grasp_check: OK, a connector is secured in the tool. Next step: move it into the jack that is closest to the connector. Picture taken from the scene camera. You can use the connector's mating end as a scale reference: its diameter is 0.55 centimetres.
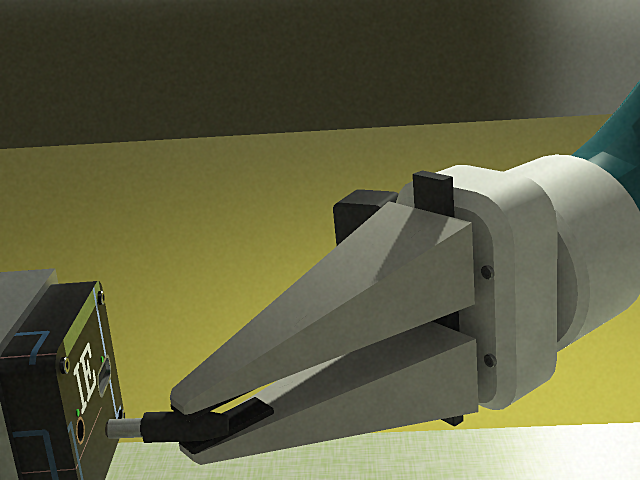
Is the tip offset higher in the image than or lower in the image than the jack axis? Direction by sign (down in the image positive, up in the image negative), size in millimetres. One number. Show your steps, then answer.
Tip at (106, 429), jack at (80, 430)
Gap along the axis ≈ 7.3 mm
Pushed straight in, it lands at (81, 430)
Its miss has a component of 0.5 px down in the image
Scale that way ≈ 3.55 px/mm
Offset = 0.5 / 3.55 = 0.1 mm
Final answer: 0.1
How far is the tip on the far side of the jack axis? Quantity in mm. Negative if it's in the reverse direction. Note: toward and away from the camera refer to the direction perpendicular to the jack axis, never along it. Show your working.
Tip at (106, 429), jack at (80, 430)
Gap along the axis ≈ 7.3 mm
Pushed straight in, it lands at (81, 430)
Its miss has a component of 1.0 px away from the camera
Scale that way ≈ 1.04 px/mm
Offset = 1.0 / 1.04 = 1.0 mm
Final answer: 1.0
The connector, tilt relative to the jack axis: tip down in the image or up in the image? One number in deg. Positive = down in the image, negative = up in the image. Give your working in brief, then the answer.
Tip at (106, 429)
30 mm back along its center line: (210, 425)
If it were straight, that would be at (210, 421)
The difference has a component of 3.9 px down in the image
At about 3.53 px/mm, that's 3.9 / 3.53 = 1.1 mm
Its rear end leans asin(1.1 / 30) = 2° that way, so its tip points up in the image
Final answer: -2
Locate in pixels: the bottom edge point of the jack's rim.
(80, 441)
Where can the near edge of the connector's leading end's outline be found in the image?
(105, 429)
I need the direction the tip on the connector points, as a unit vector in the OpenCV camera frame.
[-1.00, 0.03, -0.02]
